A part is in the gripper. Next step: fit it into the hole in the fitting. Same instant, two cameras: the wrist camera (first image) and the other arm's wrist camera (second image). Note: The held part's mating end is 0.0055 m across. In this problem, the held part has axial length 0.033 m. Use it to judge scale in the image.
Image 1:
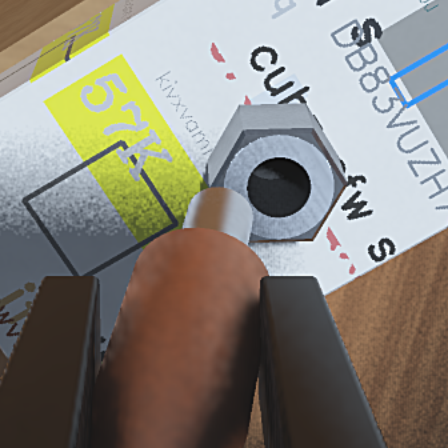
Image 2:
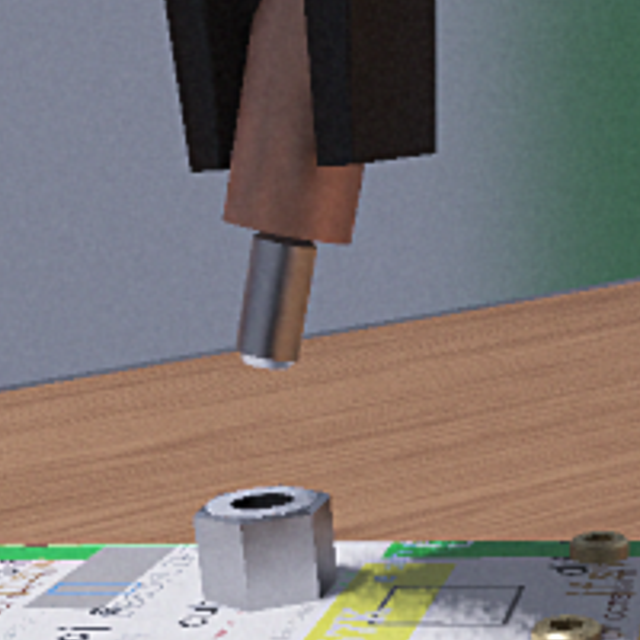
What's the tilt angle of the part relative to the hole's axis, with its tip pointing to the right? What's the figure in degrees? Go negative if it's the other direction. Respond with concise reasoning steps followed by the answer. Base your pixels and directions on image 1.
Tip at [221, 209]
20 mm back along its center line: [182, 361]
If it were straight, that would be at [230, 311]
The difference has a component of 55.6 px to the left
At about 14.25 px/mm, that's 55.6 / 14.25 = 3.9 mm
Its back end leans asin(3.9 / 20) = 11° that way, so its tip points to the right
Answer: +11
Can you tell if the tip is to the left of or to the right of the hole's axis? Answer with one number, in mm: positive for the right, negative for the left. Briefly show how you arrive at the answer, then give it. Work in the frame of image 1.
Tip at [221, 209], hole at [278, 187]
Gap along the axis ≈ 13.4 mm
Pushed straight in, it lands at [217, 159]
Its miss has a component of 56.6 px to the left
Scale that way ≈ 10.7 px/mm
Offset = 56.6 / 10.7 = 5.3 mm
Answer: -5.3
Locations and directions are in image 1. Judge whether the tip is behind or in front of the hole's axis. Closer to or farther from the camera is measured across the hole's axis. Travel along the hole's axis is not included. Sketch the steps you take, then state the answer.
Image 1: tip at [221, 209], hole at [278, 187]
Image 2: tip at [264, 364], hole at [261, 501]
Let g be the gap along the axis, d the offset away from image 1's camera, and s the offset to the right in image 1
s ≈ -5.3 mm
In image 1 it looks 0.9 mm out along the axis: 0.34 g + 0.94 d + 0.06 s = 0.9
In image 2 it looks 11.5 mm out along the axis: 0.97 g + 0.18 d + 0.16 s = 11.5
Solving: g = 13.4 mm, d = -3.5 mm
Answer: In front
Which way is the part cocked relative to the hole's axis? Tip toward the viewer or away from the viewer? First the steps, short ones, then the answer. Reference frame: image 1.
Tip at [221, 209]
20 mm back along its center line: [182, 361]
If it were straight, that would be at [230, 311]
The difference has a component of 46.7 px away from the viewer
At about 13.0 px/mm, that's 46.7 / 13.0 = 3.6 mm
Its back end leans asin(3.6 / 20) = 10° that way, so its tip points toward the viewer
Answer: Toward
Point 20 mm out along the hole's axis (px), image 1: [296, 272]
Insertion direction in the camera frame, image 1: [0.00, -0.30, 0.96]
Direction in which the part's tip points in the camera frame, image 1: [0.16, -0.48, 0.86]
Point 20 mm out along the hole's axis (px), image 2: [238, 279]
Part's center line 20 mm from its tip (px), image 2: [305, 117]
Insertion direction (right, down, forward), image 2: [0.09, 0.92, 0.37]
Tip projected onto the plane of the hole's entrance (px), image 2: [280, 517]
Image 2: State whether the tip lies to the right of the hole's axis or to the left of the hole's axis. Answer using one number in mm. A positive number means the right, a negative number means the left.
+1.5
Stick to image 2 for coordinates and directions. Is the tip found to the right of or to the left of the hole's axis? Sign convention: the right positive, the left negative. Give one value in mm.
+1.5
